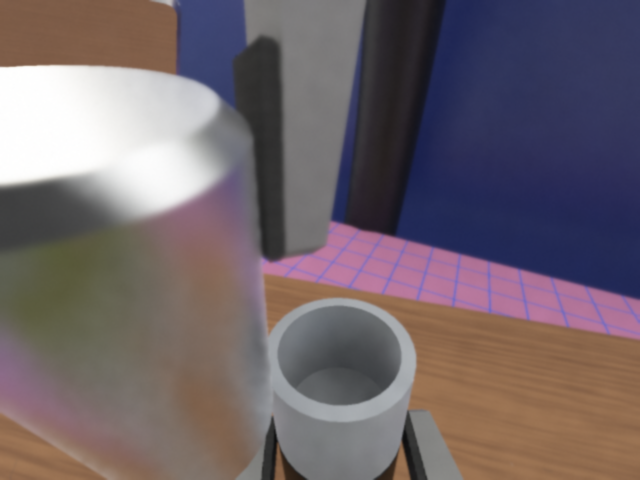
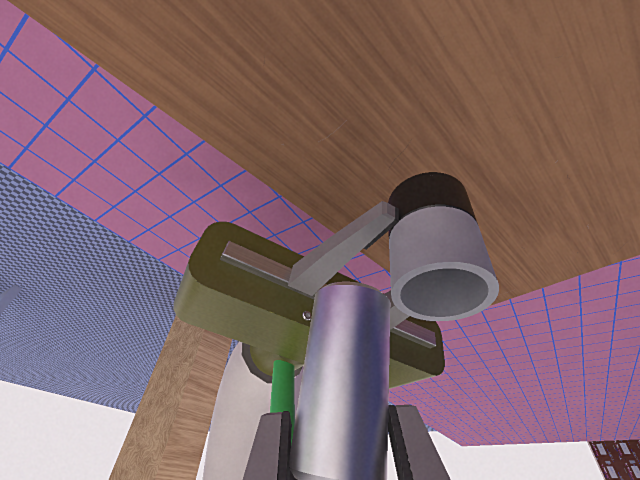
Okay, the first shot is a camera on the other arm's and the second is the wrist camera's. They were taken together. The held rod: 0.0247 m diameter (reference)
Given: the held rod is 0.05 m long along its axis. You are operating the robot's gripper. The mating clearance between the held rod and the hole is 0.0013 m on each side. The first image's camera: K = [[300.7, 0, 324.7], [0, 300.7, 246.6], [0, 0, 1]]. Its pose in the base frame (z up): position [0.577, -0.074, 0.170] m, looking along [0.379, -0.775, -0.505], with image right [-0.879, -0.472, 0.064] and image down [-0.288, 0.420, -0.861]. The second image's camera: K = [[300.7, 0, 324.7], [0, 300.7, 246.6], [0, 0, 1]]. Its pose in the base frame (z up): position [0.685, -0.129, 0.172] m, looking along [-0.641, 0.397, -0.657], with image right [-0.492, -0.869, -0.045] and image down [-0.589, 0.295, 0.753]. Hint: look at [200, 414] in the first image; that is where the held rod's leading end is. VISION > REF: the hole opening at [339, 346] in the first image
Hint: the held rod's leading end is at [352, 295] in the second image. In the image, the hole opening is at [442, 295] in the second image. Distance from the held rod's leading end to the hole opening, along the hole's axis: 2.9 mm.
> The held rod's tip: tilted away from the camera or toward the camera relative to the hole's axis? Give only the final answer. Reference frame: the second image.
toward
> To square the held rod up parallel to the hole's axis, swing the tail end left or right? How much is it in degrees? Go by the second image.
right, 3 degrees
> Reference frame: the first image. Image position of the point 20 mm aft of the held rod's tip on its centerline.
[169, 353]
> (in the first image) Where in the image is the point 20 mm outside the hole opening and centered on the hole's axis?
[339, 273]
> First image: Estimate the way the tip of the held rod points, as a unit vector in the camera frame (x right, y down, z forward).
[-0.08, 0.75, 0.65]
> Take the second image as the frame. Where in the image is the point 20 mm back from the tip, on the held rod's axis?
[346, 357]
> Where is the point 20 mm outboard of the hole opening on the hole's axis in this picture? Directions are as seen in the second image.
[453, 353]
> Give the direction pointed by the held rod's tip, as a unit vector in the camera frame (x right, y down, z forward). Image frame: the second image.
[0.13, -0.84, 0.52]
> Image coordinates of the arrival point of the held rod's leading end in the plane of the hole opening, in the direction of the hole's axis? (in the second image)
[352, 288]
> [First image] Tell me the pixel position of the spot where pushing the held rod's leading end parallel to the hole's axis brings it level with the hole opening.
[204, 423]
